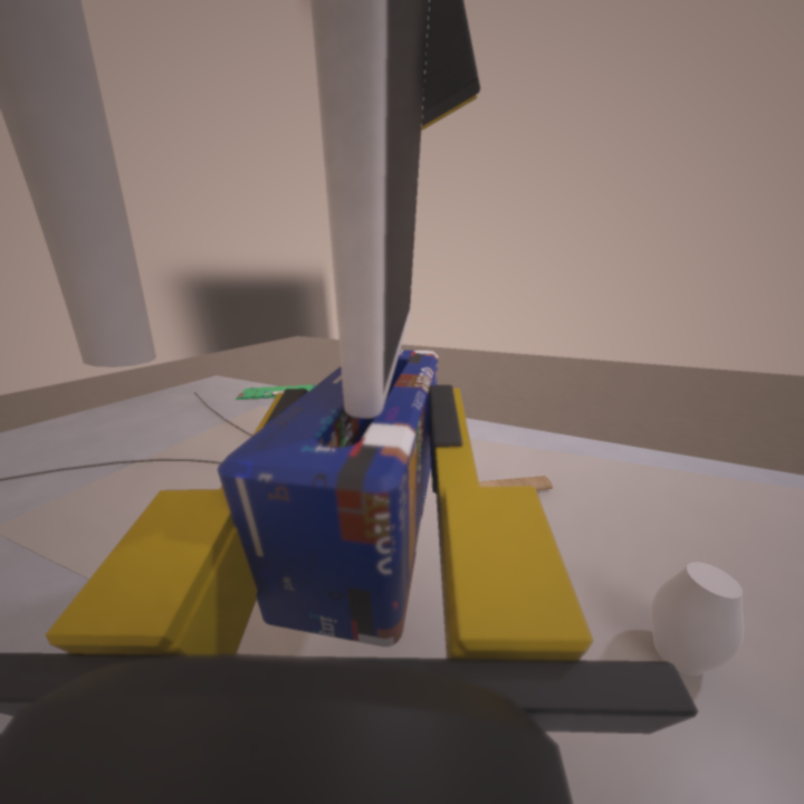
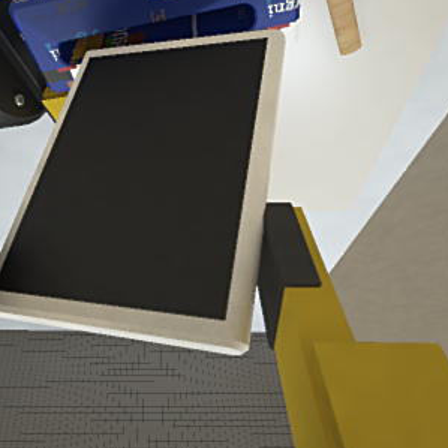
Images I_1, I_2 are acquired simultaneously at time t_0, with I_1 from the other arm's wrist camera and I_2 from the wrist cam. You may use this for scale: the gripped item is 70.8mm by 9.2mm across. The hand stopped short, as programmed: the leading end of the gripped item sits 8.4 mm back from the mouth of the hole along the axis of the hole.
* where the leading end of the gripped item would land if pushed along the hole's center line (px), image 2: x=178, y=35
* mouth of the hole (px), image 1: x=376, y=387

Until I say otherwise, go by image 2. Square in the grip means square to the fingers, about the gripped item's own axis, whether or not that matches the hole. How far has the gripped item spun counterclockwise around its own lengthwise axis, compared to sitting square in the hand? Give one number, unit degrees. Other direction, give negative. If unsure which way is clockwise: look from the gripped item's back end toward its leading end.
14
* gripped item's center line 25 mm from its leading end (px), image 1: x=386, y=274
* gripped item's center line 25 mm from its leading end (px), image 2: x=162, y=103
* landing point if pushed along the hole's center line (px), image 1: x=386, y=377
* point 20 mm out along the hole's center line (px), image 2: x=150, y=71

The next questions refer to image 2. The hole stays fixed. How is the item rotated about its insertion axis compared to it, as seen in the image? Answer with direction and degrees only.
counterclockwise 3 degrees

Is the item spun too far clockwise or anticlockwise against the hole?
anticlockwise
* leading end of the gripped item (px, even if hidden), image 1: x=385, y=353

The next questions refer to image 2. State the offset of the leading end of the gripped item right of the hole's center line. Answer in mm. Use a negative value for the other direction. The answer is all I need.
9.1
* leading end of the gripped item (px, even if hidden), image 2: x=178, y=49
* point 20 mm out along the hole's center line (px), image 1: x=373, y=322

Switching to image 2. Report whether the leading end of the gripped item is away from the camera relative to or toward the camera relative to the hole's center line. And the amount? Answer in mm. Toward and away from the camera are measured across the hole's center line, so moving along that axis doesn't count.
1.2 mm toward

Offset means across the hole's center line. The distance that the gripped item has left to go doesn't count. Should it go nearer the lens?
No

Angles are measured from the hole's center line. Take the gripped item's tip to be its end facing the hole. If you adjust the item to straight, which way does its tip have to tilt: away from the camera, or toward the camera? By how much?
Away from the camera, 9 degrees

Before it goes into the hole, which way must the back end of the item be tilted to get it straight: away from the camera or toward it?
The back end must be tilted 9° toward the camera.
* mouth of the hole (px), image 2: x=152, y=37
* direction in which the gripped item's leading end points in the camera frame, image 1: [-0.05, 0.80, 0.60]

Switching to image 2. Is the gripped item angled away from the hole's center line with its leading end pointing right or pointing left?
right

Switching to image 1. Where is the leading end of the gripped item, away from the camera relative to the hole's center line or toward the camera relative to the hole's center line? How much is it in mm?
8.5 mm away

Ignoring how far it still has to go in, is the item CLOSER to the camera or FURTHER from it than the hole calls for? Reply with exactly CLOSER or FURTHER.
FURTHER
